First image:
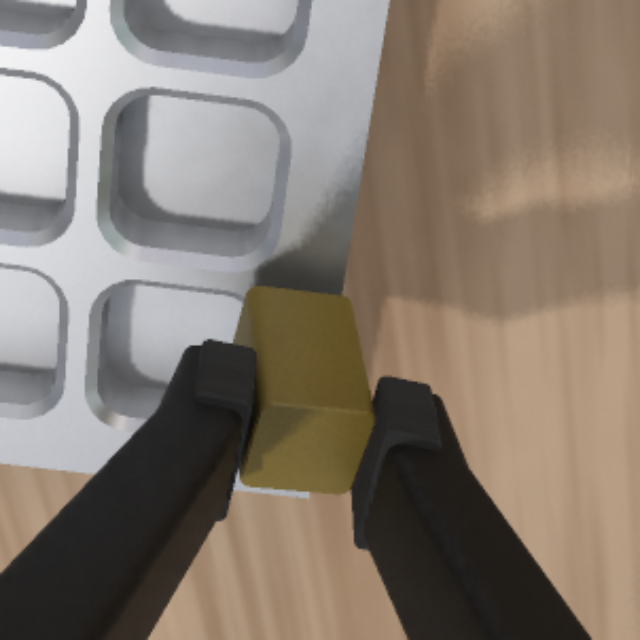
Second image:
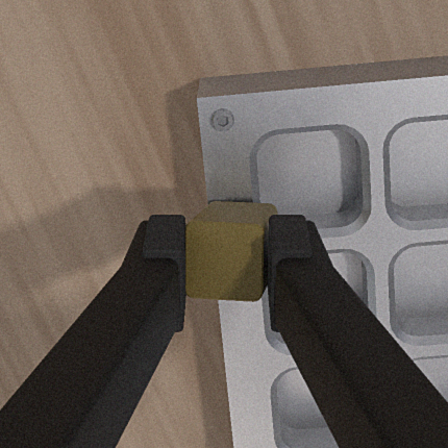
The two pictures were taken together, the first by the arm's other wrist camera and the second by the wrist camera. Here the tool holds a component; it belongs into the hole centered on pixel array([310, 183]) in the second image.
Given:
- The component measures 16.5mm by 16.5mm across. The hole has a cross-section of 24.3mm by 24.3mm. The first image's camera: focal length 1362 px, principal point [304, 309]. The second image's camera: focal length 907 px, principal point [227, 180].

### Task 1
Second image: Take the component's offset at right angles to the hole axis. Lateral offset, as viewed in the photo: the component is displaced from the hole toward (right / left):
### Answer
Left
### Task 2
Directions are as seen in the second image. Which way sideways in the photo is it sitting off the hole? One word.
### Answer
left
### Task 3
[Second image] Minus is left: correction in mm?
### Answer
17.6 mm
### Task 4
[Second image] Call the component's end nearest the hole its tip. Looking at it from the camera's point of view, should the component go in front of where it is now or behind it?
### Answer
front
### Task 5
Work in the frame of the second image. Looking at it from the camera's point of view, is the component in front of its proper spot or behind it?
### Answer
behind
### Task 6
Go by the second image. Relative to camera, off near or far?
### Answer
Far
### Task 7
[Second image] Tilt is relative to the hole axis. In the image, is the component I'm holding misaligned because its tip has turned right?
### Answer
Yes
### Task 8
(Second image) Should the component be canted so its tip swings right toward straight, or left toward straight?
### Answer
Left
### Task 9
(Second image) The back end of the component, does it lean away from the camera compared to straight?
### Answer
No
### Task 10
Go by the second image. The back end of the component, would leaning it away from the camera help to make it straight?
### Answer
Yes
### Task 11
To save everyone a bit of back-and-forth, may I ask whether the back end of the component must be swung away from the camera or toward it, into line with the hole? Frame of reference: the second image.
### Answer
Away
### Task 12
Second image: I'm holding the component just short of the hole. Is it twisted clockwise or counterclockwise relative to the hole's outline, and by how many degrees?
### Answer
Clockwise, 5 degrees.
